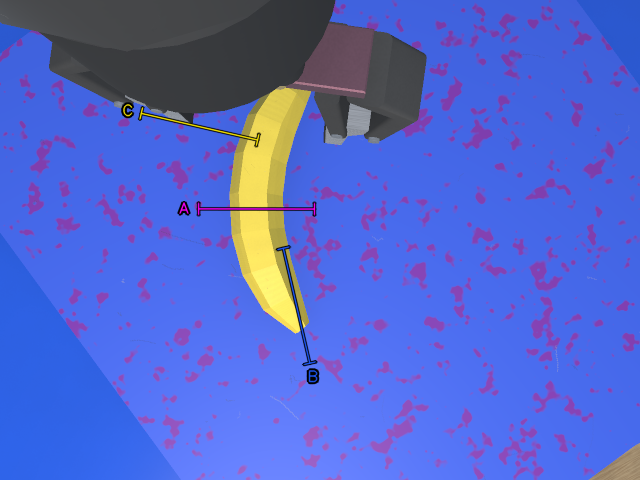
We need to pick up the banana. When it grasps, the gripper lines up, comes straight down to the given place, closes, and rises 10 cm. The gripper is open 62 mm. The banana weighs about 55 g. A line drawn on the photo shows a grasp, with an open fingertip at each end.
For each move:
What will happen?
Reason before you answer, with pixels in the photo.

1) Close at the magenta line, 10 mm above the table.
Open fingertips: (198, 208) and (314, 209)
Way in: clear.
The fingers overlap it by 15 mm from their tips.
Width at the pads: 28 mm
Once gripped, the pads press on it head-on.
Weight: about 55 g
Center of mass: (267, 195), 7 mm horizontally from the middle of where it's gripped
The pads can hold that.
Answer: It's held firmly, and lifts cleanly.
